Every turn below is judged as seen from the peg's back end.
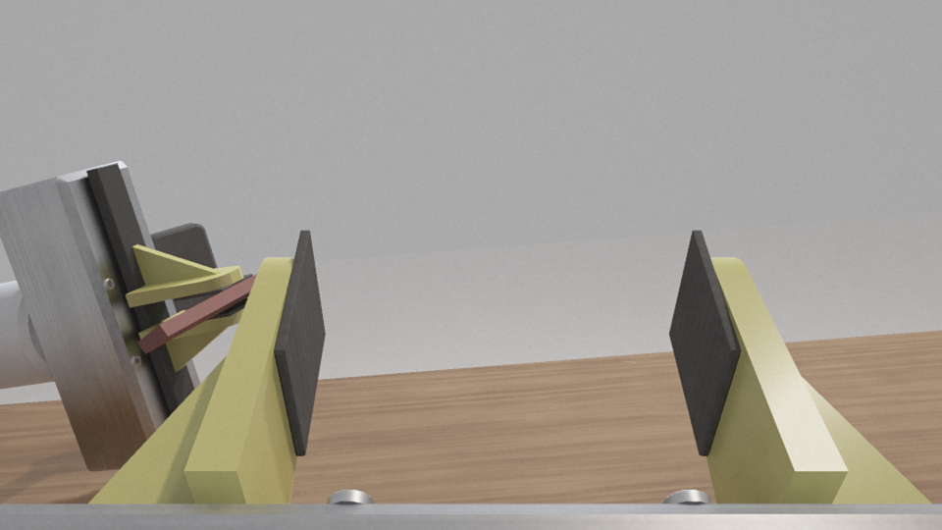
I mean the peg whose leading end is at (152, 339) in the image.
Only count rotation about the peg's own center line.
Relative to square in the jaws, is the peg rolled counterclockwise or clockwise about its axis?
clockwise
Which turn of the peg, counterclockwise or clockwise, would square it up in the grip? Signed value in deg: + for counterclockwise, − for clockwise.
+22.4
